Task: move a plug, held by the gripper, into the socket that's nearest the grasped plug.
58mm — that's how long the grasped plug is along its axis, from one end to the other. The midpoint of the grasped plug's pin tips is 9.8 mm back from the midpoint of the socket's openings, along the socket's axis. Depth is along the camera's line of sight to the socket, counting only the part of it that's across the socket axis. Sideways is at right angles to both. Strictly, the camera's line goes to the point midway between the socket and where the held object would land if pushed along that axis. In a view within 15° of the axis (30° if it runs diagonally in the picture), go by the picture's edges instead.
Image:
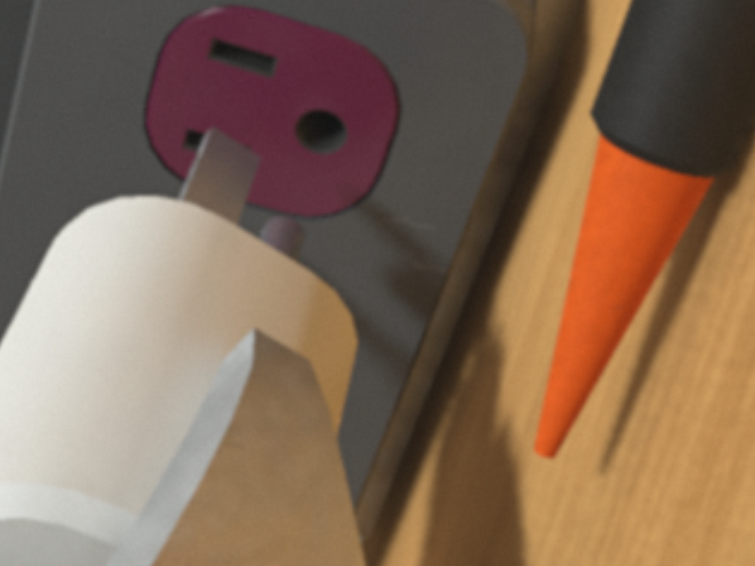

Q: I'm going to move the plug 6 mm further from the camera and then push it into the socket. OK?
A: Not yet. That move goes the wrong way. Swing the plug's rear end 5° nearer to the camera, pivoting on its tip. Roll it 20° anticlockwise, as seen from its rear end. Move the plug 6 mm nearer to the camera. Then slide it straight in.

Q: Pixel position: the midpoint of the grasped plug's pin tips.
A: (242, 203)

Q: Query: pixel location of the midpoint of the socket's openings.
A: (272, 116)

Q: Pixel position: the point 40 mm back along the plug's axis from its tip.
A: (147, 465)

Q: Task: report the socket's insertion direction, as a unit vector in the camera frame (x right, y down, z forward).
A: [-0.03, -0.49, 0.87]

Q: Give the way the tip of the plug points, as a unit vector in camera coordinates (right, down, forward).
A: [0.00, -0.55, 0.83]

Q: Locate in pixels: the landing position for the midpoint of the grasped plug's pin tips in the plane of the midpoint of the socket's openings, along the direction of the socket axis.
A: (258, 158)
